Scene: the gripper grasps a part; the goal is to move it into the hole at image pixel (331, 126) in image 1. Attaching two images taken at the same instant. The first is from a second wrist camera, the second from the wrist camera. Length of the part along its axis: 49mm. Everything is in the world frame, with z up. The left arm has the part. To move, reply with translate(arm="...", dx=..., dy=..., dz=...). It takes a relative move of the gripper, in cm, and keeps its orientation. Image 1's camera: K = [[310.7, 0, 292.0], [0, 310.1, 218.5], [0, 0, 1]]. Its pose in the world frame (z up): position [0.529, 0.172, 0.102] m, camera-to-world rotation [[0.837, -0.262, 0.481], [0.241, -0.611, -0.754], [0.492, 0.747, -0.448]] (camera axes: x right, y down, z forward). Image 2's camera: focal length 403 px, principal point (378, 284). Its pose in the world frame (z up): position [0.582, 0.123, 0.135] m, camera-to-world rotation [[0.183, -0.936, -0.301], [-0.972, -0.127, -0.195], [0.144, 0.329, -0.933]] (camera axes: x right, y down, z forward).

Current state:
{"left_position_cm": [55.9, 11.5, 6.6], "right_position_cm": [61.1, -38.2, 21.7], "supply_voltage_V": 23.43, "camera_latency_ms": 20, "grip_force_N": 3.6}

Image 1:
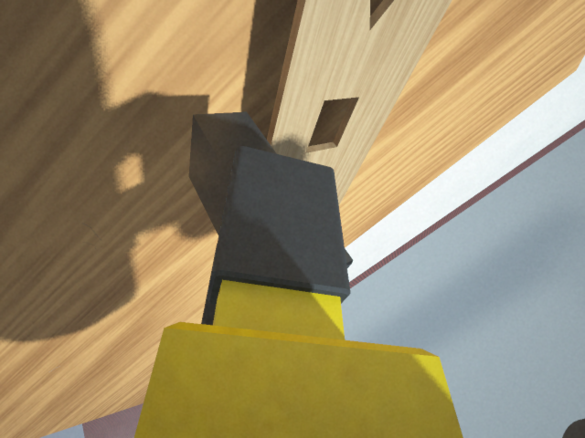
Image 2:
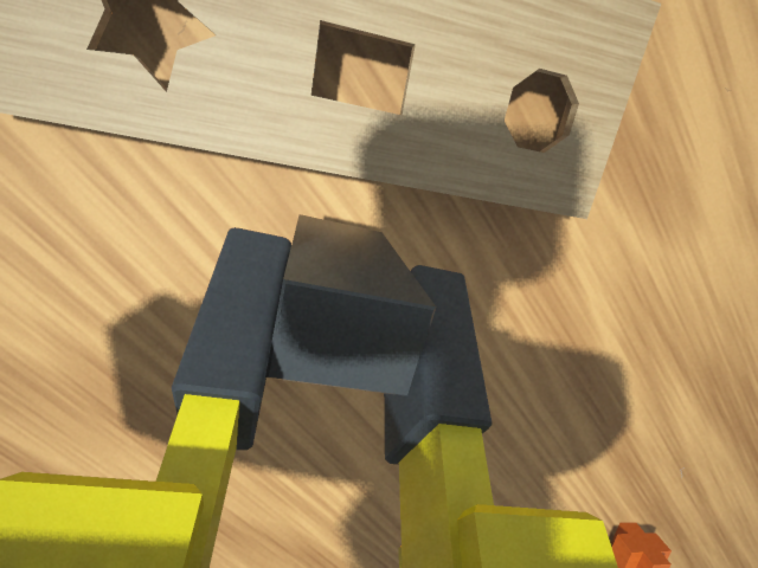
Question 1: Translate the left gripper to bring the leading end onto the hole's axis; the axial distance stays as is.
translate(arm="left", dx=4.1, dy=0.0, dz=0.0)
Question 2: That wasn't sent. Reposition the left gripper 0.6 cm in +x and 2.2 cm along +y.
translate(arm="left", dx=0.6, dy=2.2, dz=0.0)
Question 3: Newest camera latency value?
20 ms
